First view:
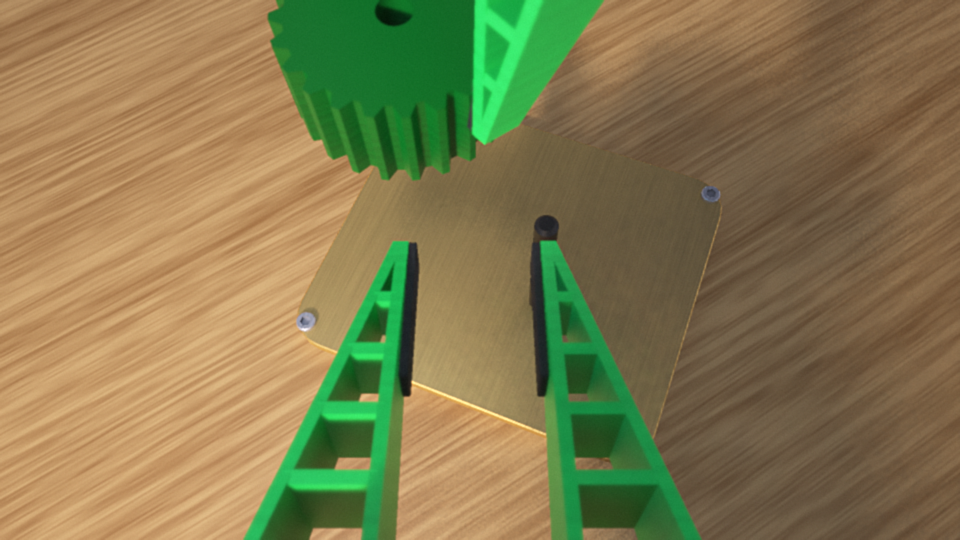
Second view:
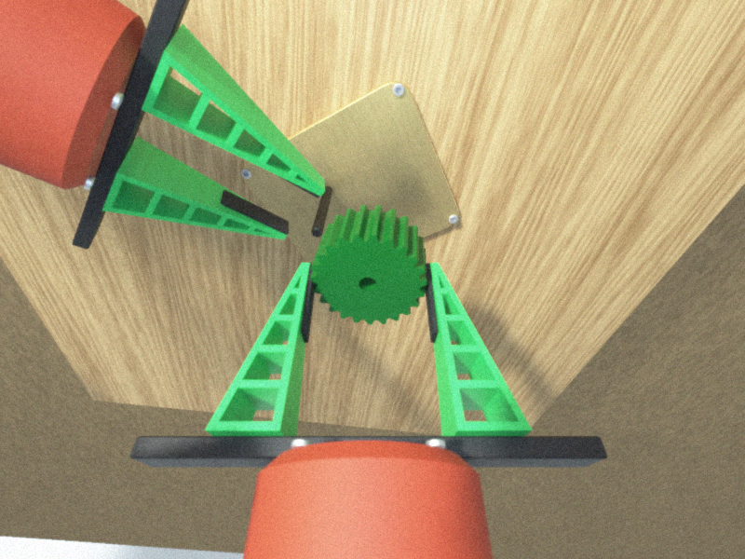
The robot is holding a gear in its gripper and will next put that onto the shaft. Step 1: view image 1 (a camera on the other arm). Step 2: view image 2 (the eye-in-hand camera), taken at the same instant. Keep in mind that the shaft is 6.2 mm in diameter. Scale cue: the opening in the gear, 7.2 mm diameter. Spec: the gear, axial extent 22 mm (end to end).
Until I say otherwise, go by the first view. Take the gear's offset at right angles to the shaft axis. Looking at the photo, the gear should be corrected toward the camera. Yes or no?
Yes
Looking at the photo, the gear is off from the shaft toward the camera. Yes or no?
No
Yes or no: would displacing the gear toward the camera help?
Yes
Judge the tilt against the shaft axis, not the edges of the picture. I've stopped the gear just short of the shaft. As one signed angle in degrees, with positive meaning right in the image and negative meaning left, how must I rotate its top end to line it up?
-2°
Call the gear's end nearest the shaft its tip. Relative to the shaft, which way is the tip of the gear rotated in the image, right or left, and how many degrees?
Left, 2 degrees
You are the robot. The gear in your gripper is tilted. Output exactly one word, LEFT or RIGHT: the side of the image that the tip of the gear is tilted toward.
LEFT
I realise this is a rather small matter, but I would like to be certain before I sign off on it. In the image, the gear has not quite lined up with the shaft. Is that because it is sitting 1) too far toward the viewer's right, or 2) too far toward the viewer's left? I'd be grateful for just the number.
2
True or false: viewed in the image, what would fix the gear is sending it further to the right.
True
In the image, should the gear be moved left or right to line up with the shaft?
Right
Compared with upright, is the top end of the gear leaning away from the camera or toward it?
toward
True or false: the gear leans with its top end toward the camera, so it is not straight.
True
